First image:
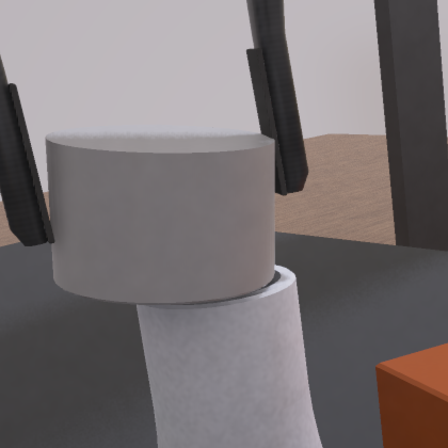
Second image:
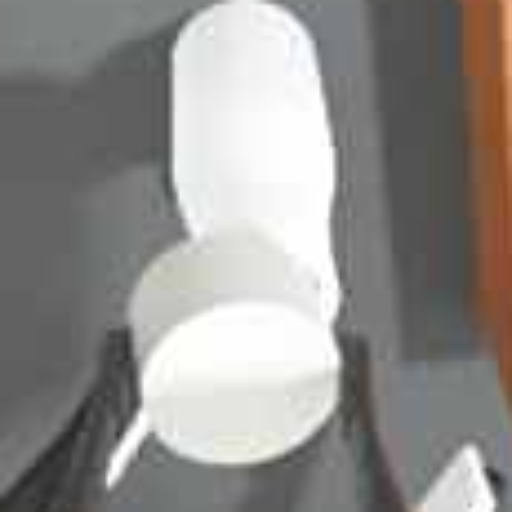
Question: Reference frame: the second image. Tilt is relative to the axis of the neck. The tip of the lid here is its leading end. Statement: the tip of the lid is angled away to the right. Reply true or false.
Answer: false

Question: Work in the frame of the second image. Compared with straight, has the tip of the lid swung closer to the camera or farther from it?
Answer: closer

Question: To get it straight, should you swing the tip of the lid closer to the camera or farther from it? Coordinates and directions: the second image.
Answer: farther

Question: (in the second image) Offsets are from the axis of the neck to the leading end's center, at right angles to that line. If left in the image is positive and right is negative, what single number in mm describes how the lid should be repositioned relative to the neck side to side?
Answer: -5 mm

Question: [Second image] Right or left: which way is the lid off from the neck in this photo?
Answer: It's off to the left.
